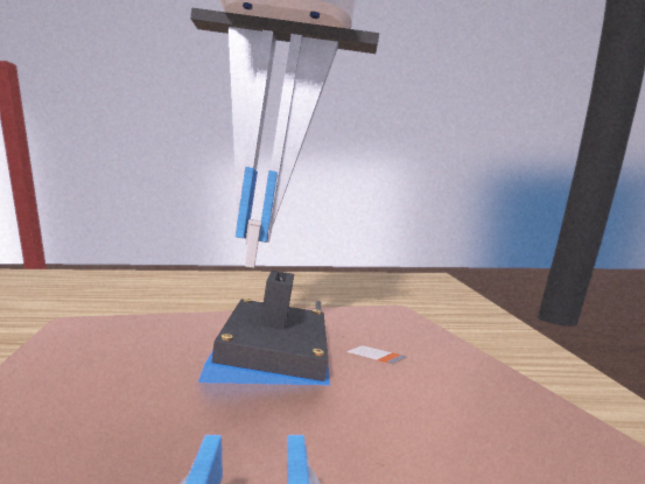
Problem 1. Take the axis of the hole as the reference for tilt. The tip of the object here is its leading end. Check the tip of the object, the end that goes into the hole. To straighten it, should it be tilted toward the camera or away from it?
Away from it
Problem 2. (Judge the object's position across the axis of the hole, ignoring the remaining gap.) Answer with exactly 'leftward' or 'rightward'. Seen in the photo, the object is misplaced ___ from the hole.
leftward
